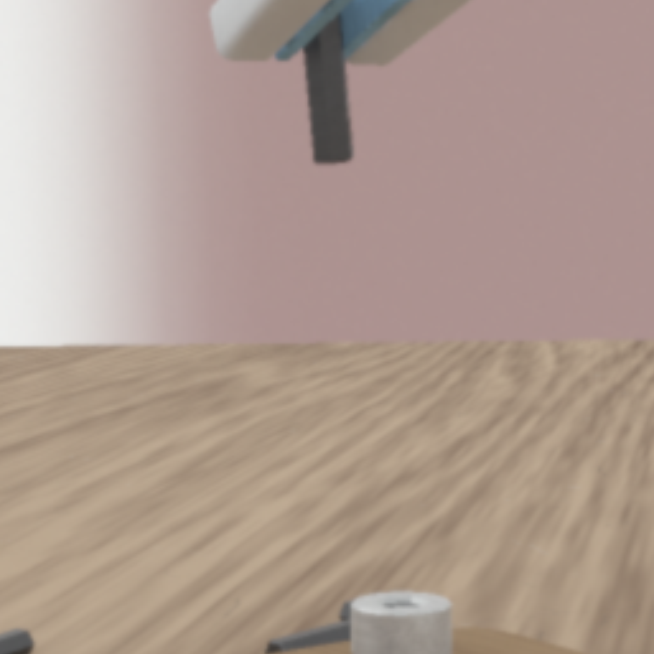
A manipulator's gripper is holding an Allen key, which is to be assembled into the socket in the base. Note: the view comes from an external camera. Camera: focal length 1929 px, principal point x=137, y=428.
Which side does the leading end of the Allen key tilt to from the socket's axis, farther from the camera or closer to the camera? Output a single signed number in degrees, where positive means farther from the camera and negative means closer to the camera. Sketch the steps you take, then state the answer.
If it were straight, the Allen key would be seen about 91° from end-on
It's seen about 83° from end-on
Its top leans 91 - 83 = 8° closer to the camera, so its leading end points farther from the camera
So: 8
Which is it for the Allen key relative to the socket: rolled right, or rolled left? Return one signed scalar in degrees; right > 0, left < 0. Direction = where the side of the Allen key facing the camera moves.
17
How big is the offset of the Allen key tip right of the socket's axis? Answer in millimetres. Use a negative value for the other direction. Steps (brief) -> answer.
Leading end at x=334, y=161, socket at x=400, y=601
Gap along the axis ≈ 69.1 mm
Pushed straight in, it lands at x=343, y=609
Its miss has a component of 57.0 px left
Scale that way ≈ 6.43 px/mm
Offset = 57.0 / 6.43 = 8.9 mm
So: -8.9
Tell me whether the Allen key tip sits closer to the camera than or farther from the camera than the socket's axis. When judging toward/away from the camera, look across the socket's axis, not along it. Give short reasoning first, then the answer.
Leading end at x=334, y=161, socket at x=400, y=601
Gap along the axis ≈ 69.1 mm
Pushed straight in, it lands at x=343, y=609
Its miss has a component of 7.5 px closer to the camera
Scale that way ≈ 1.37 px/mm
Offset = 7.5 / 1.37 = 5.5 mm
So: closer
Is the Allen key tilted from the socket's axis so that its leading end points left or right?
right
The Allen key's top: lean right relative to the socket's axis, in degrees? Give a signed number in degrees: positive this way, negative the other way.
-4
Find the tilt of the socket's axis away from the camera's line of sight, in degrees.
78
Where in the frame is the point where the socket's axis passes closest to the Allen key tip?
x=392, y=160
